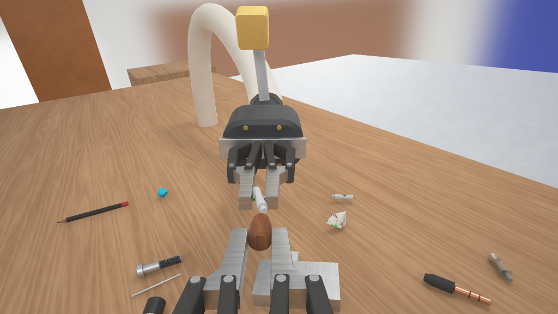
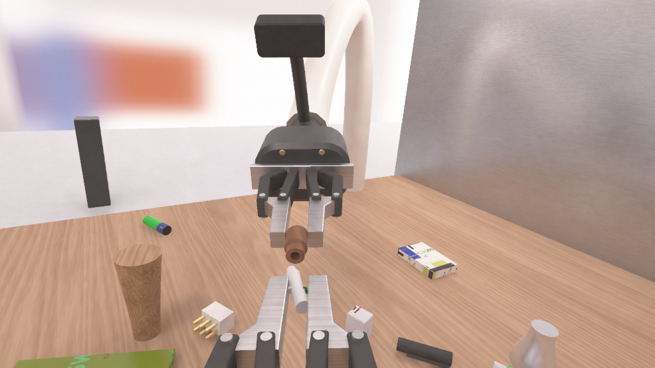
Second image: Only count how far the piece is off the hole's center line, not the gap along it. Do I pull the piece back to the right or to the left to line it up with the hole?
right
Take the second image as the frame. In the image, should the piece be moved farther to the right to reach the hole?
Yes
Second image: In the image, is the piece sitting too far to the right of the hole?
No
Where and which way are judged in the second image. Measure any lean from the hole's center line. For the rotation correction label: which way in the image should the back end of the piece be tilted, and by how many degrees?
Left, 14°
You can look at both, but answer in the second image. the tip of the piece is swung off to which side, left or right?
left
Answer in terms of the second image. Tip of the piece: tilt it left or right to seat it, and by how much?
Right by 14°
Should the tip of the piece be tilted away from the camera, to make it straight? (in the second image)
No
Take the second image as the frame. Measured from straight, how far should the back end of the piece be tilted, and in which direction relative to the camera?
4°, away from the camera
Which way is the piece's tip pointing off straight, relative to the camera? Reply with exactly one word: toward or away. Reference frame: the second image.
away
